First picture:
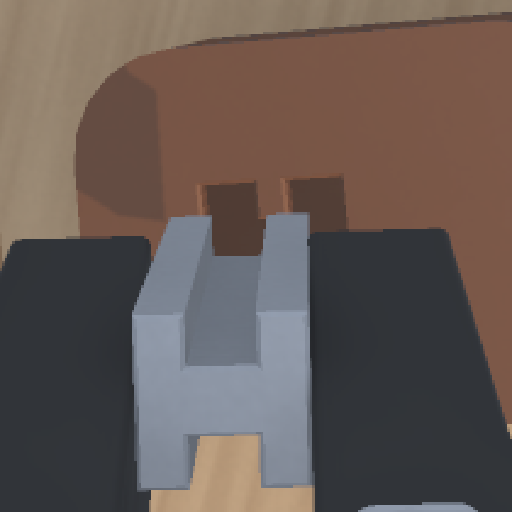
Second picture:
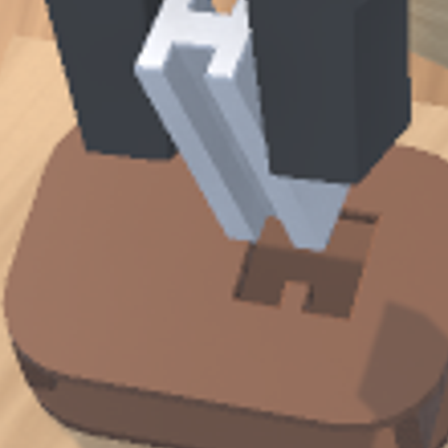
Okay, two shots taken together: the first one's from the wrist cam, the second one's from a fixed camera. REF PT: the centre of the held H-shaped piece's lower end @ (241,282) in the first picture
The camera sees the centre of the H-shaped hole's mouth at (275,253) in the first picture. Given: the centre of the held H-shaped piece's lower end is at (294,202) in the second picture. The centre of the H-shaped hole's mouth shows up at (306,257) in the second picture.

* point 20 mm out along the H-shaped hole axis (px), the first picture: (214,305)
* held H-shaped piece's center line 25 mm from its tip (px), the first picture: (226,378)
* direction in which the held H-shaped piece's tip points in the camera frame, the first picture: [0.01, -0.02, 1.00]
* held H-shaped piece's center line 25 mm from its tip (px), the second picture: (217,58)
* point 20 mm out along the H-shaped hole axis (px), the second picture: (283,160)
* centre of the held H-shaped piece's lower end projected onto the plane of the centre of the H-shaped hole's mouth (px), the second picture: (307,256)
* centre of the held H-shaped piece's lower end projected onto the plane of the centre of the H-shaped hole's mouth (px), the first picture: (274,254)
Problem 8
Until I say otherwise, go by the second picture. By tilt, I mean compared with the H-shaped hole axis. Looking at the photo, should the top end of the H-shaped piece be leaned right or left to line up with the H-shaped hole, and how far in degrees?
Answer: Right, 9°
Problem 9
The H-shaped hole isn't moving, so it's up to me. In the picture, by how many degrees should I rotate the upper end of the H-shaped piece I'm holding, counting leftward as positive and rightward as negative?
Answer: -9°
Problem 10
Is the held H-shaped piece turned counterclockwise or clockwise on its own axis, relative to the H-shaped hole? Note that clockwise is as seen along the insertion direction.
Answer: clockwise
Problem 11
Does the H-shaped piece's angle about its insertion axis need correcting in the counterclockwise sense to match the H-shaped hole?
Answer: Yes.
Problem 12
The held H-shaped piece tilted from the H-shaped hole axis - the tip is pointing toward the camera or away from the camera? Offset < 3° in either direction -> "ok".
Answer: toward
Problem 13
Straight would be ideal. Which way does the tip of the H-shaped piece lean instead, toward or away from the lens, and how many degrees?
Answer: Toward the lens, 8°
